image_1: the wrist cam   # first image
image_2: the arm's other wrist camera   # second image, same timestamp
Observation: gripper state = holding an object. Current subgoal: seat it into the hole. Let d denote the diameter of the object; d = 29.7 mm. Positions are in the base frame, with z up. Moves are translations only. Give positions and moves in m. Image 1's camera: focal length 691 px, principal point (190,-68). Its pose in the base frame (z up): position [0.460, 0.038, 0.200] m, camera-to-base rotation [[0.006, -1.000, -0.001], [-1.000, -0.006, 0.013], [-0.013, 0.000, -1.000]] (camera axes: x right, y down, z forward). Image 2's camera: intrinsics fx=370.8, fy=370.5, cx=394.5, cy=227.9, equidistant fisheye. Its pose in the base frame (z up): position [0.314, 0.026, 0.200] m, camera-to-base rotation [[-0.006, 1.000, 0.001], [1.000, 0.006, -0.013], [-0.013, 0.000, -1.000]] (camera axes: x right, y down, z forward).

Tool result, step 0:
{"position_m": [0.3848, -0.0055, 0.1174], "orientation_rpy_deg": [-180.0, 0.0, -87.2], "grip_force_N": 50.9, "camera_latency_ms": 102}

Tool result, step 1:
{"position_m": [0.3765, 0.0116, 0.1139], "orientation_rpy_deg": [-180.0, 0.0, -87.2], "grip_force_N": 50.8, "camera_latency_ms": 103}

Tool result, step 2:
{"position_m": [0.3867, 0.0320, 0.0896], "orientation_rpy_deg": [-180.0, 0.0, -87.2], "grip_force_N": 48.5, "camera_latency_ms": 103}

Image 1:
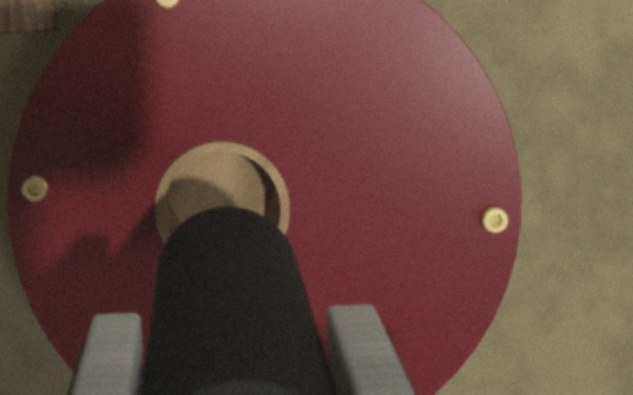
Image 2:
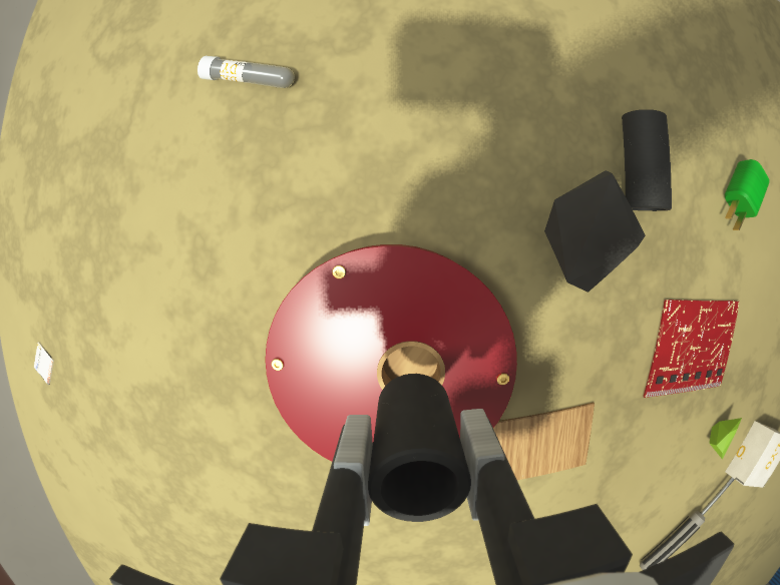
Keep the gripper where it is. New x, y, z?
[0.3867, 0.0320, 0.0896]
